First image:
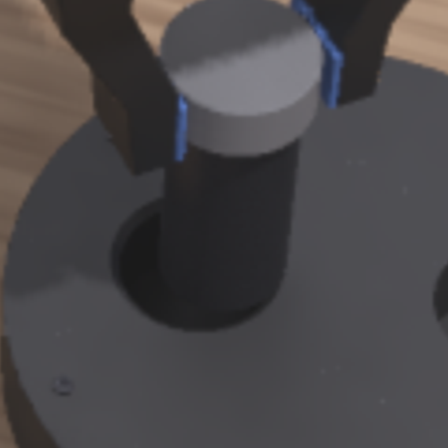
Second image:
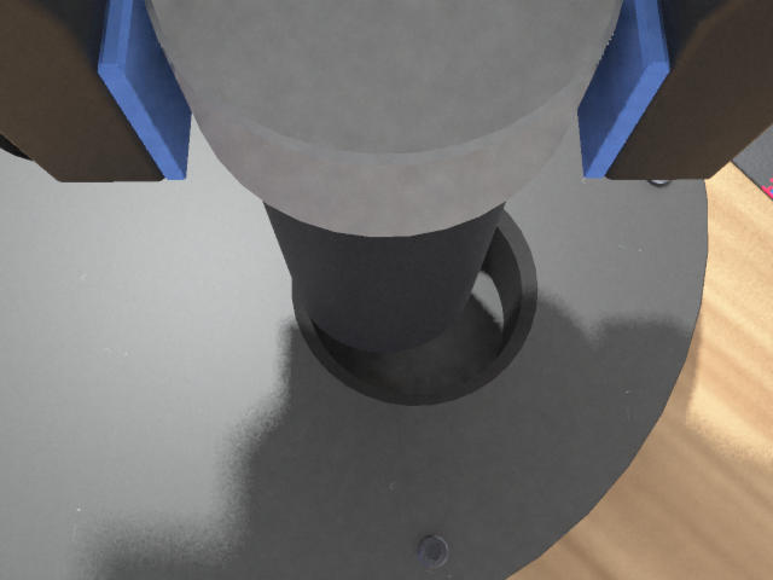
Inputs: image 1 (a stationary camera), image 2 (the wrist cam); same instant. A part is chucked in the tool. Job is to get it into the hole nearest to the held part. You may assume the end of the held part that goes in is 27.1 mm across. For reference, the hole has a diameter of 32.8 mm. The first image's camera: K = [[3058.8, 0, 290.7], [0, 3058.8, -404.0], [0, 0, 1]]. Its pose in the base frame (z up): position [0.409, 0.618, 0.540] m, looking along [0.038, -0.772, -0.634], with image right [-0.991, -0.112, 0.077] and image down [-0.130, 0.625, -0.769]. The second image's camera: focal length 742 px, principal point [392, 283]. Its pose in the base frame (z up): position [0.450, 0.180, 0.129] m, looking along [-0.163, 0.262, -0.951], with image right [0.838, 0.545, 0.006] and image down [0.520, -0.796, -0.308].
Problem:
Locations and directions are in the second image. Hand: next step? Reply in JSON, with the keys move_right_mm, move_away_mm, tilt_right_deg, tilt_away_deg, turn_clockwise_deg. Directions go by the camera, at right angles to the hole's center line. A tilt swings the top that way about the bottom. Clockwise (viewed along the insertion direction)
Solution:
{"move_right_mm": 4.7, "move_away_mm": -2.3, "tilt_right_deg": 0, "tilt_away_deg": 0, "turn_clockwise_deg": 0}

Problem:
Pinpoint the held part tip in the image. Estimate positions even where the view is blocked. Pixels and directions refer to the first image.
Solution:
[222, 262]

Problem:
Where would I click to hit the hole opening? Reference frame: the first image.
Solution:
[197, 260]

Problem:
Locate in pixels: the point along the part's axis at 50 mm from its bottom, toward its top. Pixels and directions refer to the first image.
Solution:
[236, 103]

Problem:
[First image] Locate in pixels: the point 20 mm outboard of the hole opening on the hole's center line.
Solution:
[203, 199]

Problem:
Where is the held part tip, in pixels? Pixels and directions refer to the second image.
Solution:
[384, 265]

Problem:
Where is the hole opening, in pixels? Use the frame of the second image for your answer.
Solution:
[414, 282]

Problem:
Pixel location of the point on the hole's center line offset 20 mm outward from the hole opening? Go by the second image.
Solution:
[420, 232]

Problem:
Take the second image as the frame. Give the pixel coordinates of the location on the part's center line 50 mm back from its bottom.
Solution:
[384, 75]

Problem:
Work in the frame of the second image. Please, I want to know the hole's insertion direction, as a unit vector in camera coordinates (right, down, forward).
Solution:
[-0.01, 0.31, 0.95]

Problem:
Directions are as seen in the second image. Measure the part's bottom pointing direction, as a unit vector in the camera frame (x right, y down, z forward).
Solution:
[-0.01, 0.30, 0.95]

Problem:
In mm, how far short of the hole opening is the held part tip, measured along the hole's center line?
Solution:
0.2 mm

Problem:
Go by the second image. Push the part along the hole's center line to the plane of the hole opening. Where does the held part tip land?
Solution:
[384, 266]

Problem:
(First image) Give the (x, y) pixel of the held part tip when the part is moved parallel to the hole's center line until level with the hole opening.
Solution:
[222, 263]
